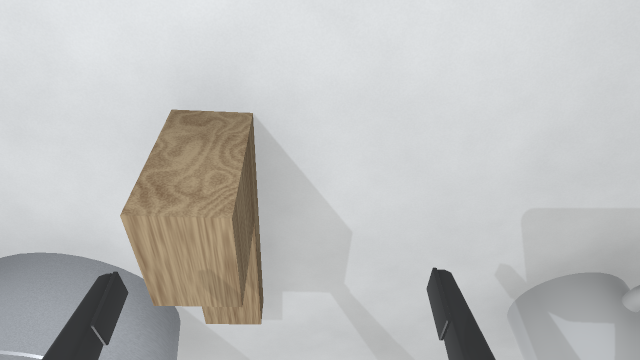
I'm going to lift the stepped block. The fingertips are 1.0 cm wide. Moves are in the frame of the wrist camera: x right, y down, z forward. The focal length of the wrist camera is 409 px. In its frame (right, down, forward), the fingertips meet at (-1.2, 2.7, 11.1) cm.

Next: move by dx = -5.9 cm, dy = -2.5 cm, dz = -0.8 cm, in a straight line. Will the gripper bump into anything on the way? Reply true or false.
false

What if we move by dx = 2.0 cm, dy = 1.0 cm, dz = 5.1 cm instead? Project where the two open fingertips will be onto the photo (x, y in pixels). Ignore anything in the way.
(236, 273) and (444, 271)

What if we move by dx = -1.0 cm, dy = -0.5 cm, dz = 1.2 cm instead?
(108, 254) and (385, 251)

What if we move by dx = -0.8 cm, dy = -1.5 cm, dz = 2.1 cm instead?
(128, 218) and (386, 216)

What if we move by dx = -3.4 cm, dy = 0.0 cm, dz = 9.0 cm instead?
(143, 236) and (312, 234)

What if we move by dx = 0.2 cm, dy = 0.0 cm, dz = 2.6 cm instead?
(165, 262) and (413, 259)

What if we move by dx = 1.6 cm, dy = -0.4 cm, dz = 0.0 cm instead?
(182, 266) and (487, 263)
